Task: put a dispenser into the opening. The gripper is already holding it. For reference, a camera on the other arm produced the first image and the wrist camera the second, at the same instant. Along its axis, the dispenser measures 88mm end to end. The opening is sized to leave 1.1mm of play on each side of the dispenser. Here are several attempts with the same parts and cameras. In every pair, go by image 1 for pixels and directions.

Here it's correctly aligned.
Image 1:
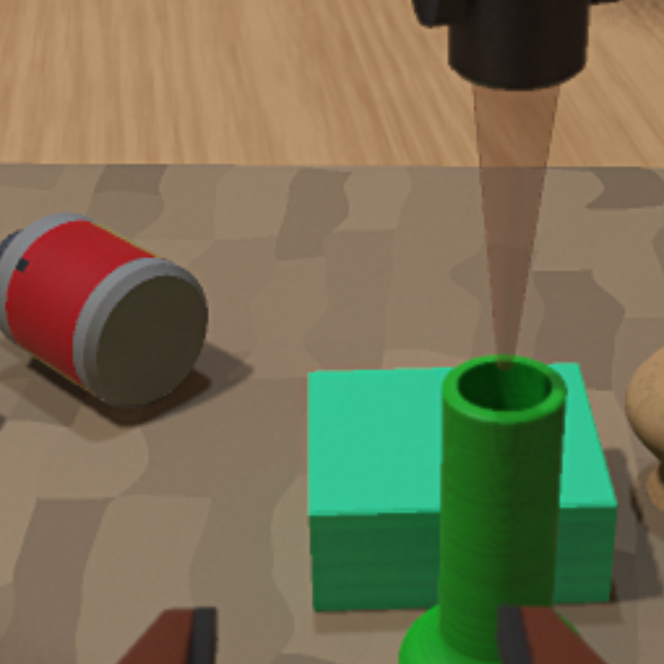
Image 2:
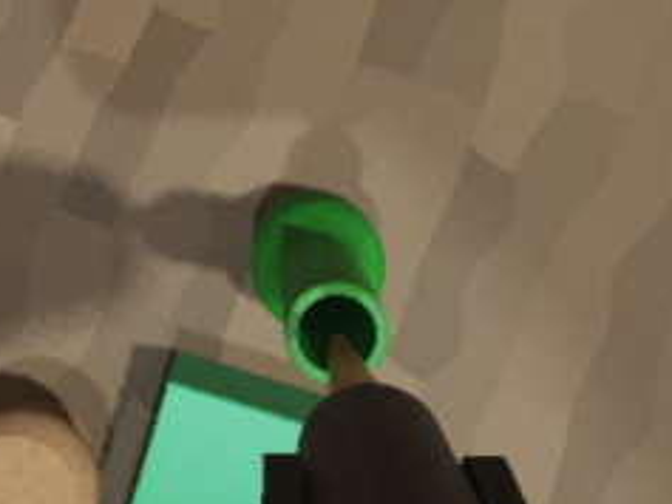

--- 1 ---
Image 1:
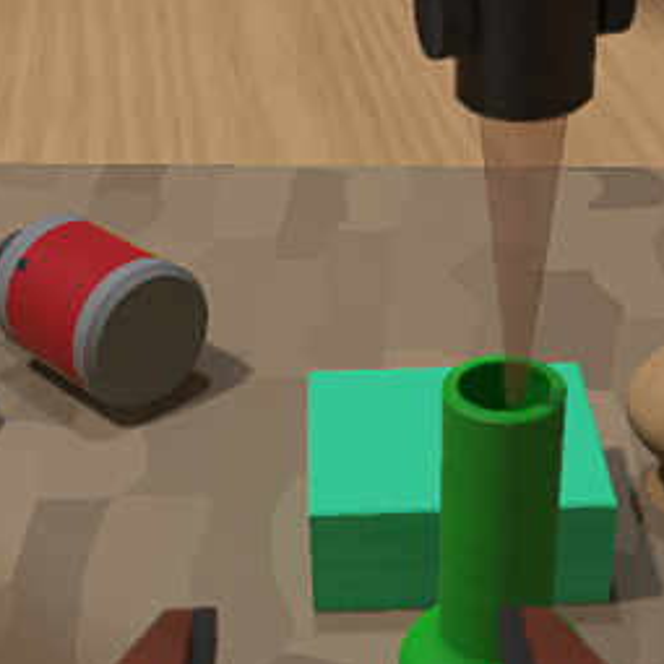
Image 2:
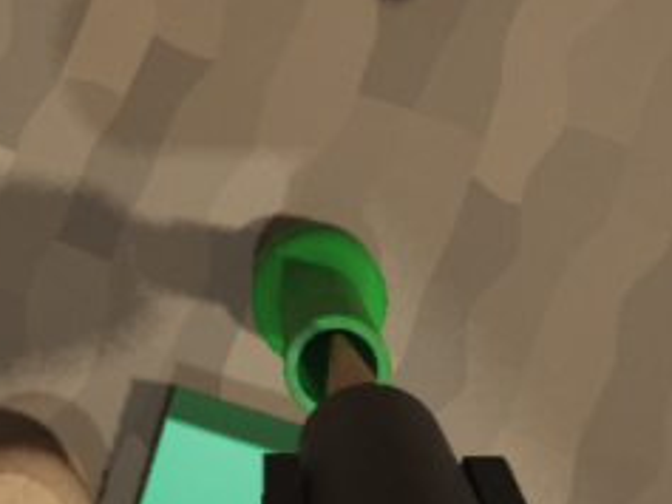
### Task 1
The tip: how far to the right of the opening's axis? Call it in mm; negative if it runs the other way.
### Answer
1.8

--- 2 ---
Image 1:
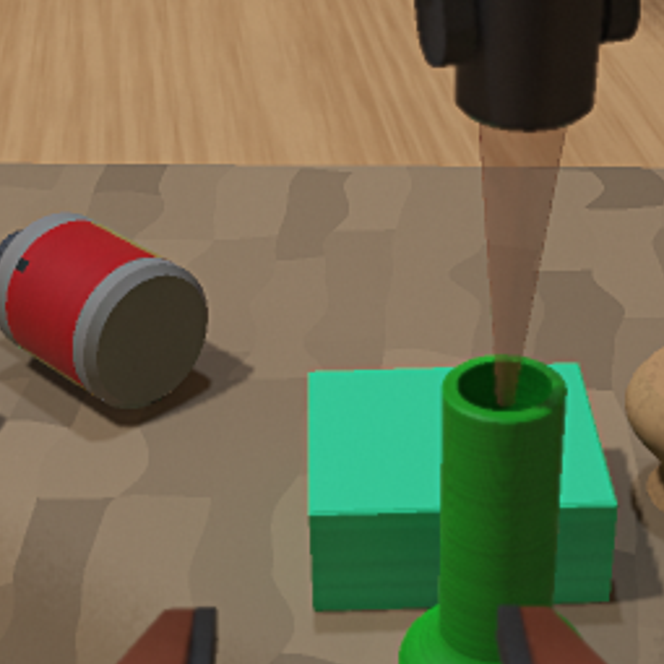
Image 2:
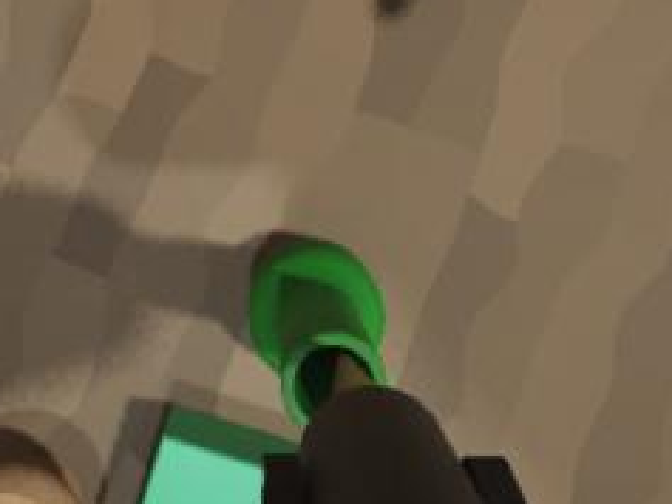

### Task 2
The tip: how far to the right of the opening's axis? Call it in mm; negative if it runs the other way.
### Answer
0.2

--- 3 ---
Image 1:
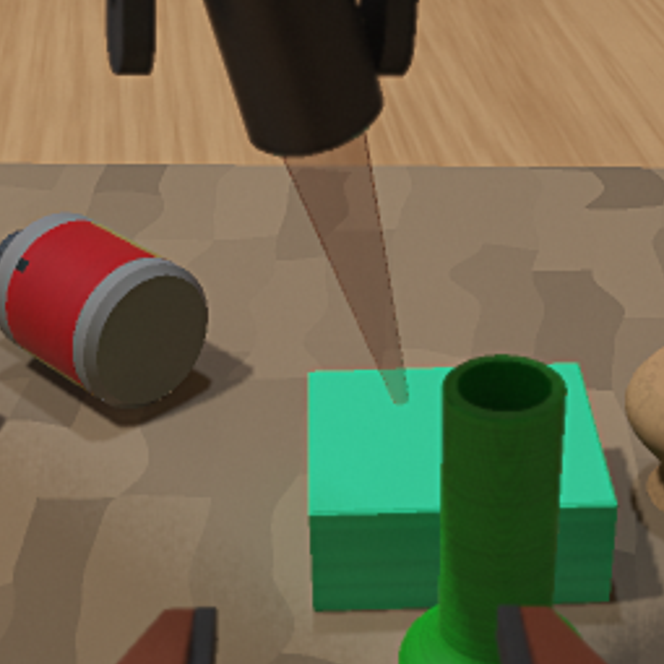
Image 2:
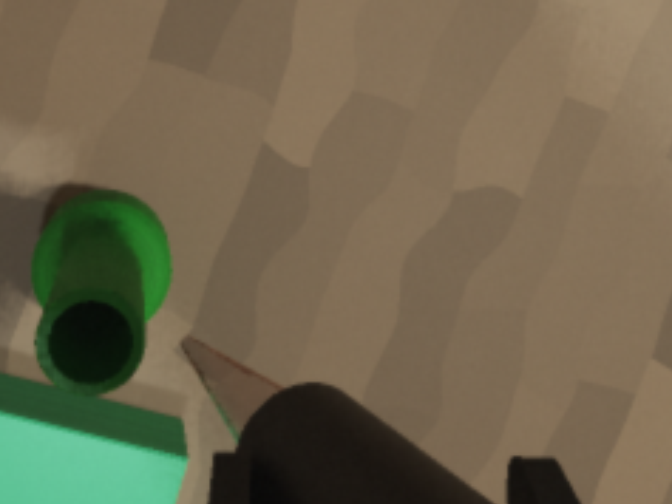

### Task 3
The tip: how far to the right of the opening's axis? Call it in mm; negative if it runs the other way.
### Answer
-14.6
